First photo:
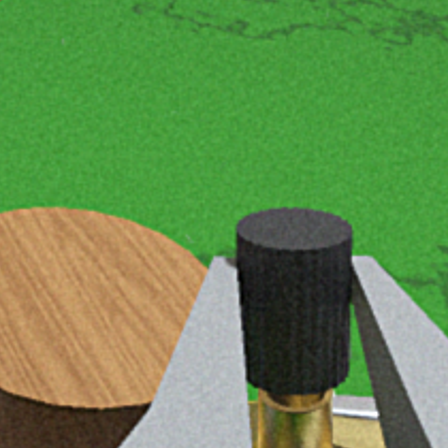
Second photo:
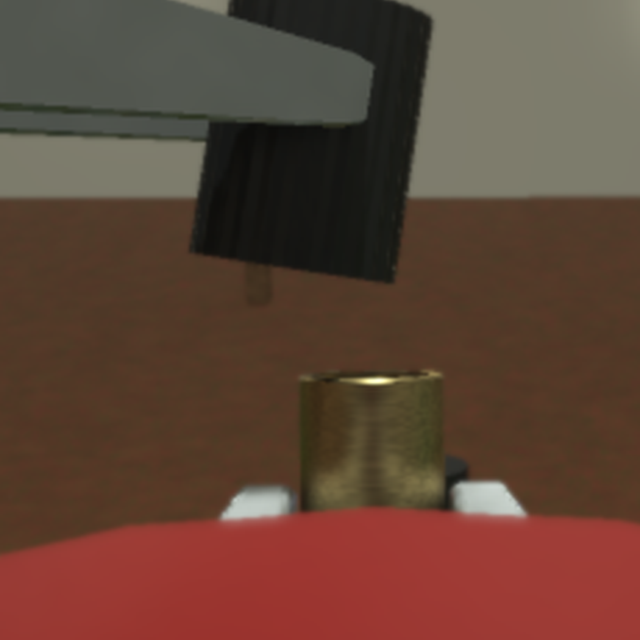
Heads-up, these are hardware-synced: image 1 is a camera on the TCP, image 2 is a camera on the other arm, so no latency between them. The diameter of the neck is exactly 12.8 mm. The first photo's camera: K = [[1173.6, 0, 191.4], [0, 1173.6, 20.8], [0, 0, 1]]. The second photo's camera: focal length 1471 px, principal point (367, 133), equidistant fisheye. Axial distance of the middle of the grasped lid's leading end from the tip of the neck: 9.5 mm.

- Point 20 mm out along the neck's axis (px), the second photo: (368, 149)
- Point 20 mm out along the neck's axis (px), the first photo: (295, 287)
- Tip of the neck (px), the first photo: (295, 388)
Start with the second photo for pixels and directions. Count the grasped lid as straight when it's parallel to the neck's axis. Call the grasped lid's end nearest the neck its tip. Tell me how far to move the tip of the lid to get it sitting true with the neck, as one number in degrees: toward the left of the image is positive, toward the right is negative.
-9°
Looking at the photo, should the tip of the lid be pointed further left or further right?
It should be pointed further right.
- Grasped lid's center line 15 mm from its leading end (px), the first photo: (293, 280)
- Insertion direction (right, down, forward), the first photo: [0.03, 0.94, 0.35]
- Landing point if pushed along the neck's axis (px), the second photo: (292, 375)
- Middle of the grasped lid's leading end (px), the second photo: (291, 268)
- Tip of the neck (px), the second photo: (371, 374)
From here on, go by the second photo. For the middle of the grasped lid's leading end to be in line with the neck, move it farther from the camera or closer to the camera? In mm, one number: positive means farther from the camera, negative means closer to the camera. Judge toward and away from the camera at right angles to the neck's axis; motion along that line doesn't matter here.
-0.6
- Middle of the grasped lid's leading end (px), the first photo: (292, 367)
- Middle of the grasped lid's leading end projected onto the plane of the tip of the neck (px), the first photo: (292, 415)
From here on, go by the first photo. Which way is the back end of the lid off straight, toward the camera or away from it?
Away from the camera, by 9°.
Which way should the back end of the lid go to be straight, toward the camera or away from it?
Toward the camera, by 9°.
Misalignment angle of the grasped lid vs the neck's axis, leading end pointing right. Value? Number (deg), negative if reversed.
0
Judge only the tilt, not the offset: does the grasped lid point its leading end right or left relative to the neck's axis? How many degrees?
0°
